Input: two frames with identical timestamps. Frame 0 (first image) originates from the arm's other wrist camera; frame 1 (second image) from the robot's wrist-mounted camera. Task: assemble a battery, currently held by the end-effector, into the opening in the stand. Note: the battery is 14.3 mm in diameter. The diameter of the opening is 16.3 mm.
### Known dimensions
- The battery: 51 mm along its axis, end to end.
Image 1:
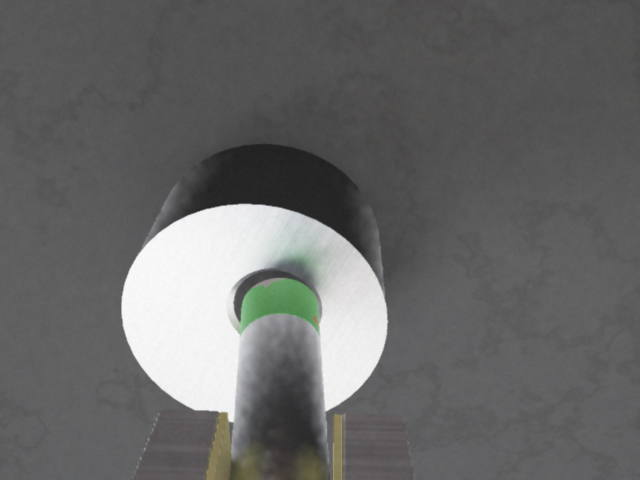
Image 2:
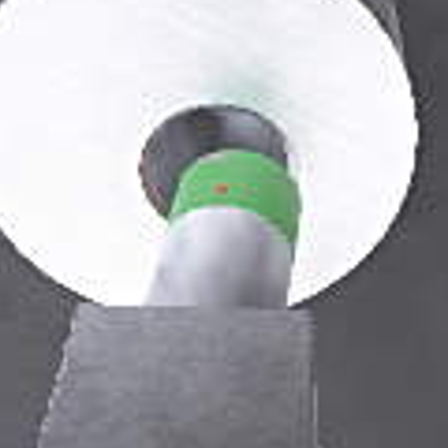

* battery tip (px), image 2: (240, 199)
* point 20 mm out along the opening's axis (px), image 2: (207, 279)
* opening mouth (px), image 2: (218, 173)
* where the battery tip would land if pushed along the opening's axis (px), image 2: (241, 184)
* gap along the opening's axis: 3 mm

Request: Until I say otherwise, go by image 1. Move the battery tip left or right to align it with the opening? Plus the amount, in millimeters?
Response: left, 1 mm

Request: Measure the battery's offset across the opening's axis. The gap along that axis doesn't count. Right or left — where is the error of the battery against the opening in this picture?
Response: Right
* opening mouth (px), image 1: (274, 309)
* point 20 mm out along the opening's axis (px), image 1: (264, 376)
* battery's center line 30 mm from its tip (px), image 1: (279, 431)
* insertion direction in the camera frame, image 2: [0.03, -0.47, 0.88]
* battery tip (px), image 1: (280, 307)

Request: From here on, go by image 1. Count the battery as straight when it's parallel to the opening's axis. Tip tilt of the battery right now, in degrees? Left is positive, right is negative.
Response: +4.9°

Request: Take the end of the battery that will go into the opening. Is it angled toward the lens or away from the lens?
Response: Toward the lens
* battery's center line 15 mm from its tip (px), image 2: (220, 287)
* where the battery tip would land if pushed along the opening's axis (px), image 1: (281, 298)

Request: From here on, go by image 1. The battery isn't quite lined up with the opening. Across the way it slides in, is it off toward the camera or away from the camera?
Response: toward

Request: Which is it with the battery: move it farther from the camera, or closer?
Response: Move it farther from the camera, 3 mm.

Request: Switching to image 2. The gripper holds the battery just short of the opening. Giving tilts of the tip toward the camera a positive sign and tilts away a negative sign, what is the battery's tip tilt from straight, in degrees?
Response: +4.5°

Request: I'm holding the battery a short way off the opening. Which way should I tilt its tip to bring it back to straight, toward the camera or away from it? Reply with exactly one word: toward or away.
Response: away
